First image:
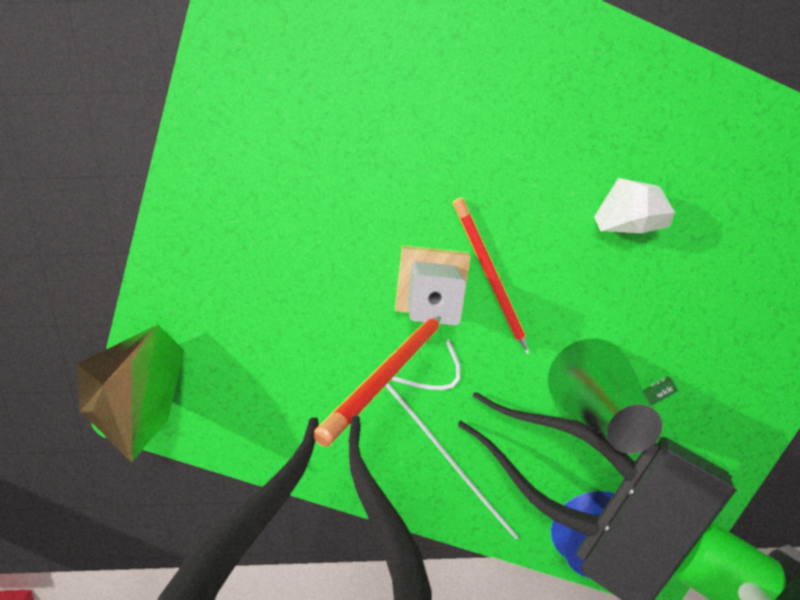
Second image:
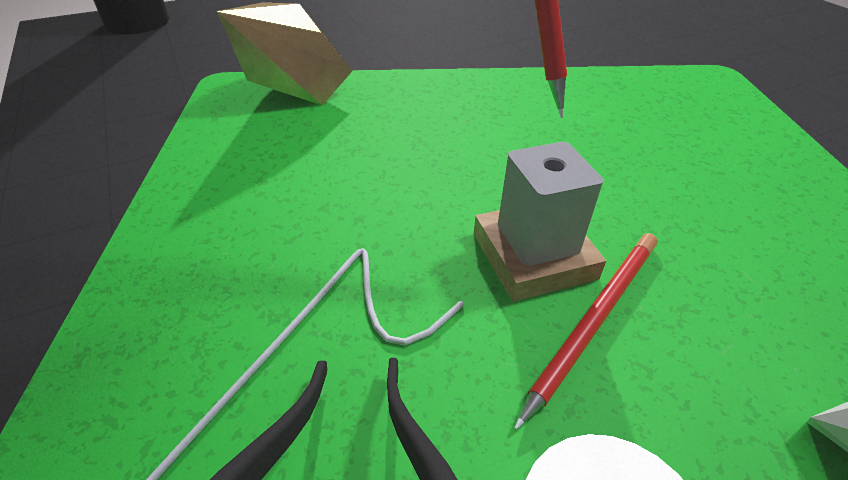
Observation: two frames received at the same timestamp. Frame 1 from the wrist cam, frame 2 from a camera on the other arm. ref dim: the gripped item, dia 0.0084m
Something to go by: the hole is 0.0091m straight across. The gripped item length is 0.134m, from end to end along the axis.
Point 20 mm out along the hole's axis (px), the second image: (563, 124)
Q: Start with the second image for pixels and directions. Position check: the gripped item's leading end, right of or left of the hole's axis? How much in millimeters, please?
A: Left, 1.2 mm
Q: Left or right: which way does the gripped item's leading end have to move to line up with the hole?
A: Right
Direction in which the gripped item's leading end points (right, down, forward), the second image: [0.23, 0.90, 0.37]
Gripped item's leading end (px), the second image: (561, 118)
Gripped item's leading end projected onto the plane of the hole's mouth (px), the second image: (550, 168)
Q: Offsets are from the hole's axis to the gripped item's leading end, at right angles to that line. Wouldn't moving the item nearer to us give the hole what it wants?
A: No
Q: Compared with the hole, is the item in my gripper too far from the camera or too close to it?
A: It's too close to the camera.
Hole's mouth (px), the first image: (435, 298)
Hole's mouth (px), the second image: (554, 164)
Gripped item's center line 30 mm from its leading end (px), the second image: (551, 40)
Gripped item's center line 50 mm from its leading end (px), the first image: (409, 348)
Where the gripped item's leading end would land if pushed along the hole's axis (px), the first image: (438, 303)
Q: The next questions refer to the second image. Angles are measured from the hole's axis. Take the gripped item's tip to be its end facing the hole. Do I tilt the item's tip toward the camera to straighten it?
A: No.
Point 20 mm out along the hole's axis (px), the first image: (438, 308)
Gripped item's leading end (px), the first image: (441, 315)
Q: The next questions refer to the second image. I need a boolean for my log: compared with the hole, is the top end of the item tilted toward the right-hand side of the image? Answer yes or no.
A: no
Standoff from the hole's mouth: 24.6 mm
